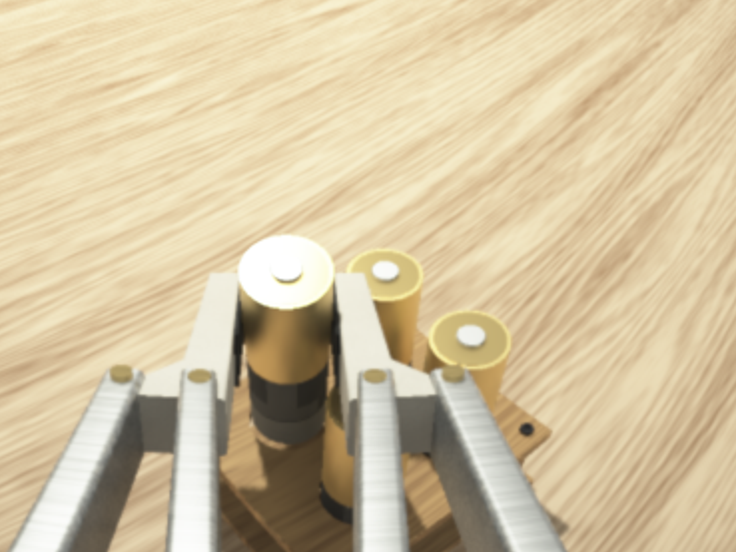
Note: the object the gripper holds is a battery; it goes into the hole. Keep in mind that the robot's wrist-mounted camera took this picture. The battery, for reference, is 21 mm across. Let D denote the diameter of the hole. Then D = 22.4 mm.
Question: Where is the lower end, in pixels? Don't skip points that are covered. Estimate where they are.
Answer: [288, 413]
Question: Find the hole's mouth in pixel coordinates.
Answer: [288, 419]
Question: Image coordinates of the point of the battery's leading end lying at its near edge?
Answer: [288, 444]
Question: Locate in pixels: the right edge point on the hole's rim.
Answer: [328, 418]
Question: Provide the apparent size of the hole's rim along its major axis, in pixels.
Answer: 79
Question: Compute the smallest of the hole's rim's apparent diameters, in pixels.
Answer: 59
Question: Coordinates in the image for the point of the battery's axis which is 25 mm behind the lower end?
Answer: [288, 371]
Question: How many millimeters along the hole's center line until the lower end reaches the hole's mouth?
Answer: 3 mm
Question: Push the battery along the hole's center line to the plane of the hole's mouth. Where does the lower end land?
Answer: [288, 418]
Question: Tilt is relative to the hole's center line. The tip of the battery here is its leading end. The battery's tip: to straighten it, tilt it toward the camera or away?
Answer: Toward, by 9°.
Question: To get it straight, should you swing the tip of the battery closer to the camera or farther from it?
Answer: closer
